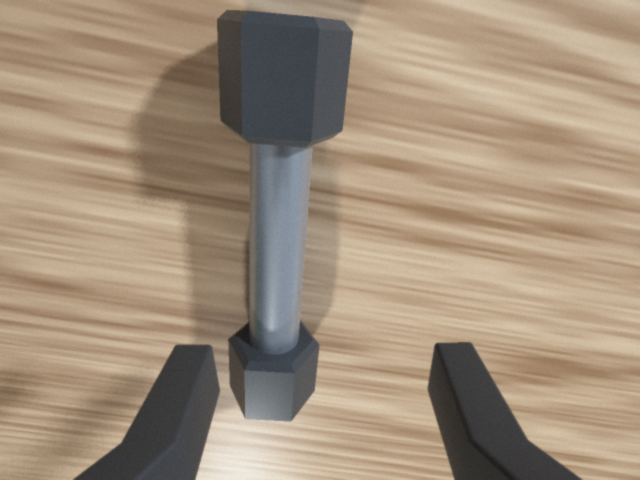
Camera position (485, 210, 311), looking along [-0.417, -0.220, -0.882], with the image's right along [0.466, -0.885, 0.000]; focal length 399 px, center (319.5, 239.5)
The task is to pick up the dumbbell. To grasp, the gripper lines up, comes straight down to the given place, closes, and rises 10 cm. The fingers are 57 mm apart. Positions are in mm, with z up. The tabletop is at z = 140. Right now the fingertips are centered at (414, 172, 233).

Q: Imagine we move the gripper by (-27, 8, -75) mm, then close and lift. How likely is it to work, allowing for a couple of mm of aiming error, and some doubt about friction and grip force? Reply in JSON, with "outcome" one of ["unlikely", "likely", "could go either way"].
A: {"outcome": "could go either way"}

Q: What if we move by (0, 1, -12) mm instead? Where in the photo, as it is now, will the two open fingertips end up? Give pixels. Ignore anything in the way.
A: (221, 335) and (416, 334)

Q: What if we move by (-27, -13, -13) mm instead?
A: (232, 405) and (404, 404)

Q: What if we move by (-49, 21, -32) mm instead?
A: (135, 370) and (286, 369)

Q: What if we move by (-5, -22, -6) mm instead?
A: (285, 392) and (478, 390)

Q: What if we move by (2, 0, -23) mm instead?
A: (235, 310) and (416, 308)

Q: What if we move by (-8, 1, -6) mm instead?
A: (207, 370) and (405, 368)

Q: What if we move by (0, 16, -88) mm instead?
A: (228, 210) and (354, 209)
